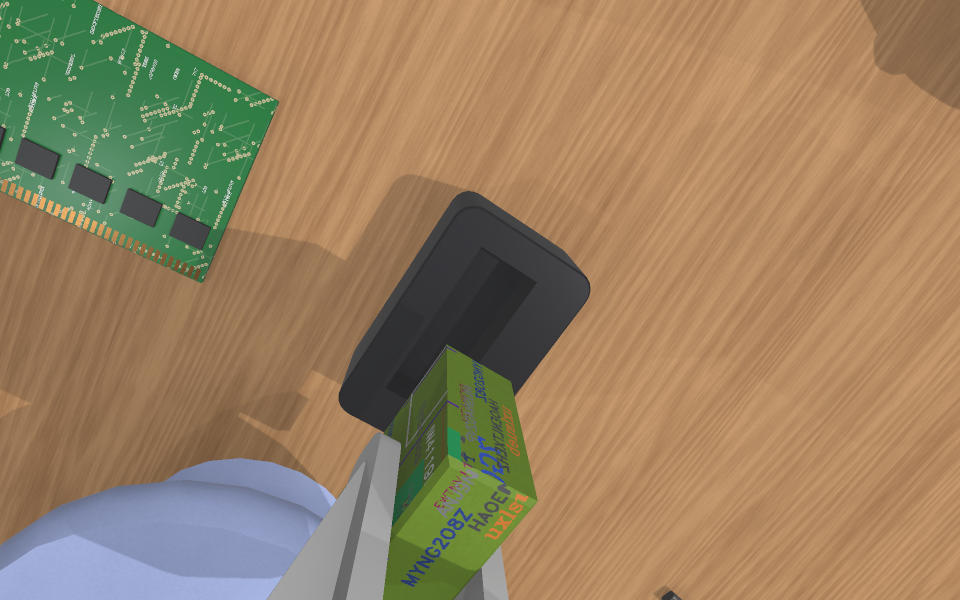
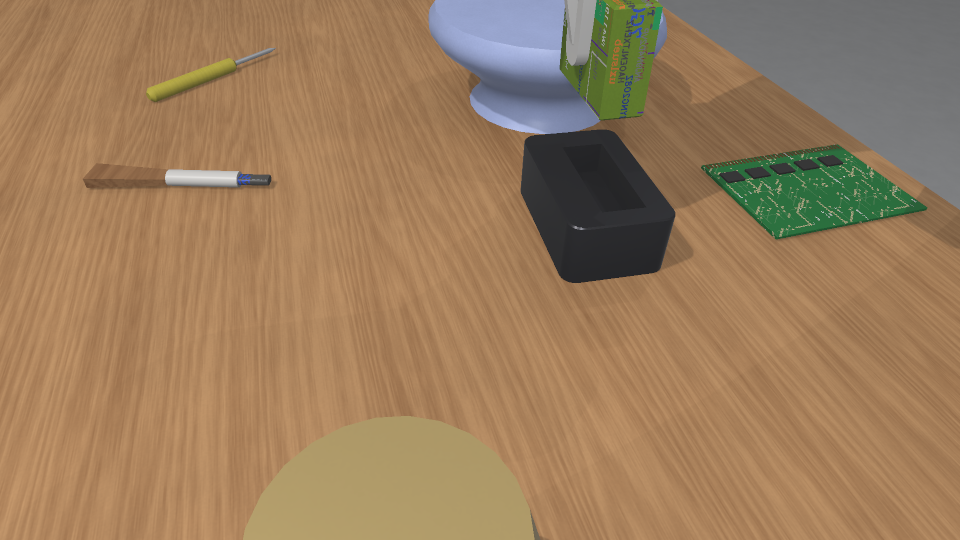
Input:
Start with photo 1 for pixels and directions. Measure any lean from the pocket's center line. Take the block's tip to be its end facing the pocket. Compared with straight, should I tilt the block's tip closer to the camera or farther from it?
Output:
Farther from the camera.

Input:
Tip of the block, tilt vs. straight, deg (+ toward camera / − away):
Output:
1.7°

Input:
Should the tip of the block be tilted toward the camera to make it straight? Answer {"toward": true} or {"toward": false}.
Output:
{"toward": false}

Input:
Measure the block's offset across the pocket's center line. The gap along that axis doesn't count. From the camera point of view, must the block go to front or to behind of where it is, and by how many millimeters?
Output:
To front, 13.9 mm

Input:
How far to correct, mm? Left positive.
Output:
-9.2 mm

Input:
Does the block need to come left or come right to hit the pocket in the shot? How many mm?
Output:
Right, 9.2 mm

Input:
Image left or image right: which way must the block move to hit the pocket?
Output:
Image right
